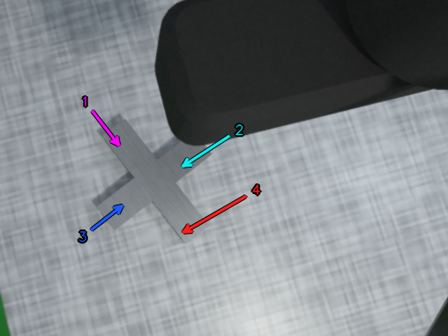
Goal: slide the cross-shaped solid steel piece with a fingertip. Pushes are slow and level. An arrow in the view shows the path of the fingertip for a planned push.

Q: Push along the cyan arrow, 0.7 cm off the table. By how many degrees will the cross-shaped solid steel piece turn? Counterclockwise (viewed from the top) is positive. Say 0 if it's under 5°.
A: 0
